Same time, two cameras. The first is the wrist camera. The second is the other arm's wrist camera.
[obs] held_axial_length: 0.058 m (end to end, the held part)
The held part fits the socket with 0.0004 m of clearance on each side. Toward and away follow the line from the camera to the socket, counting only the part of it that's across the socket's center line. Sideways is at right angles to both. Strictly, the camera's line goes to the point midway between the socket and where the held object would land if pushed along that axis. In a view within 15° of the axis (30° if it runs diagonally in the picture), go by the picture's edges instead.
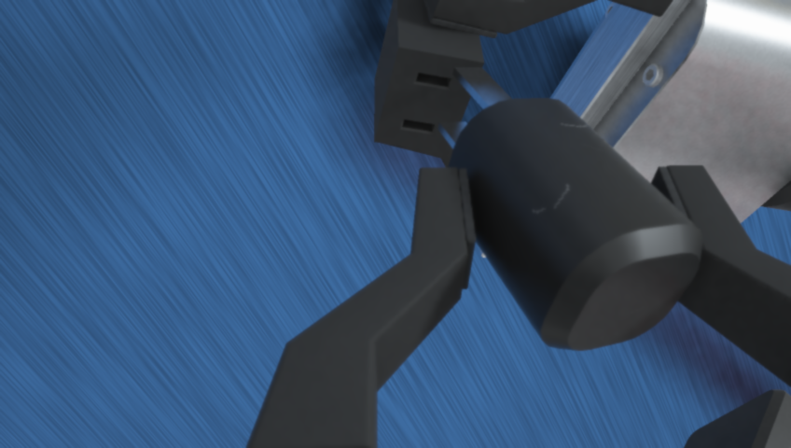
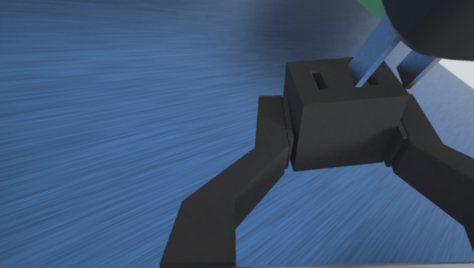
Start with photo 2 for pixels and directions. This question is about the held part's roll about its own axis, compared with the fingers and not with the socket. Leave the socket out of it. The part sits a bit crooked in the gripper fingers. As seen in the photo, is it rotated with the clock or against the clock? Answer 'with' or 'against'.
with

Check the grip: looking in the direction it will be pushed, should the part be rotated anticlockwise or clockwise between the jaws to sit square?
It should be rotated anticlockwise between the jaws.

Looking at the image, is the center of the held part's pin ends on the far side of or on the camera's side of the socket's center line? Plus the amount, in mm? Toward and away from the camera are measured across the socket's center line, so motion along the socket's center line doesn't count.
2 mm to the camera's side

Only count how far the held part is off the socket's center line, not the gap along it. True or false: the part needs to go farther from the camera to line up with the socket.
True

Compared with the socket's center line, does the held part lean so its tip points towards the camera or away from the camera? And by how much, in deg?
12° away

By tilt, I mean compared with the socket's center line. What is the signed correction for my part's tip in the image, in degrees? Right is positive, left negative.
18°

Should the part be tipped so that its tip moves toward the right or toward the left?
Its tip should move toward the right.
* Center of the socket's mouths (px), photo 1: [425, 104]
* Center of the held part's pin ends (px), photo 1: [458, 97]
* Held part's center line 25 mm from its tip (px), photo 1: [518, 168]
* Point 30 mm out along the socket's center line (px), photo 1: [433, 209]
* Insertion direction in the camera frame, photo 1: [-0.01, -0.77, 0.64]
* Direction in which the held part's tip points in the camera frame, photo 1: [-0.36, -0.65, 0.67]
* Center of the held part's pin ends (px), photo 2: [378, 77]
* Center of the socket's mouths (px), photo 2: [344, 77]
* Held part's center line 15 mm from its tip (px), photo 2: [418, 32]
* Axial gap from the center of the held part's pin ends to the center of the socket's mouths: 3 mm
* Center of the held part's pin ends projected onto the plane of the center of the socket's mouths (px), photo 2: [374, 88]
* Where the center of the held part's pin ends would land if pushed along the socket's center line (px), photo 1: [457, 88]

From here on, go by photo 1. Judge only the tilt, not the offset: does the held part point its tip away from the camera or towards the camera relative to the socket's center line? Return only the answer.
Away
